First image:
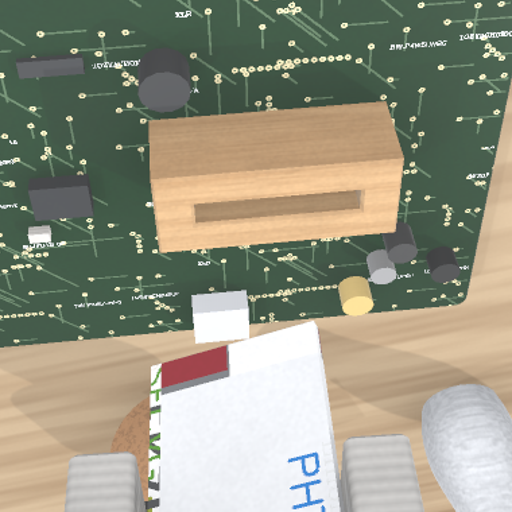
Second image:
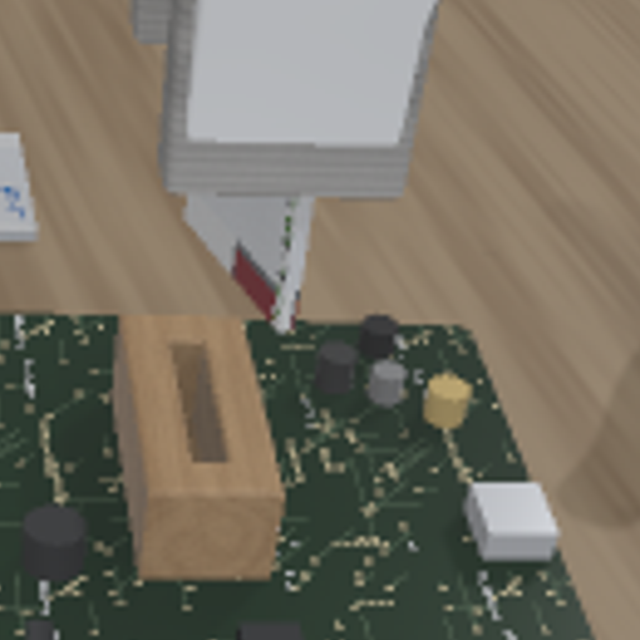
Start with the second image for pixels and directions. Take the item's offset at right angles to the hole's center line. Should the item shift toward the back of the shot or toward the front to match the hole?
Toward the back
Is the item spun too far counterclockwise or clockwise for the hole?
Counterclockwise
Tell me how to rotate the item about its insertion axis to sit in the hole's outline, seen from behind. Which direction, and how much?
Clockwise, 19 degrees
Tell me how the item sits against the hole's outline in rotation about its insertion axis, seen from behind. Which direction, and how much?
Counterclockwise, 19 degrees
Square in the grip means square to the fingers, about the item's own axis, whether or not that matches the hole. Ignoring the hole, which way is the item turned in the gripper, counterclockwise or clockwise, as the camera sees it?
It's turned counterclockwise in the gripper.
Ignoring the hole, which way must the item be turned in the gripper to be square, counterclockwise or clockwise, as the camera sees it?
It must be turned clockwise in the gripper.
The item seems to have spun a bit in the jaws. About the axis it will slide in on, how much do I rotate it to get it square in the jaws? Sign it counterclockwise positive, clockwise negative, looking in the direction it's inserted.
-19°
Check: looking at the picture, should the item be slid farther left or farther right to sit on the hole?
Farther left
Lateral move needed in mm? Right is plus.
-2.8 mm
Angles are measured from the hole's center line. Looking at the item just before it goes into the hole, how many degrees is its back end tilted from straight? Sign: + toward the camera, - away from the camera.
+2°
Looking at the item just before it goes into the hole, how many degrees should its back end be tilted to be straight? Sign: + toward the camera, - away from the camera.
-2°
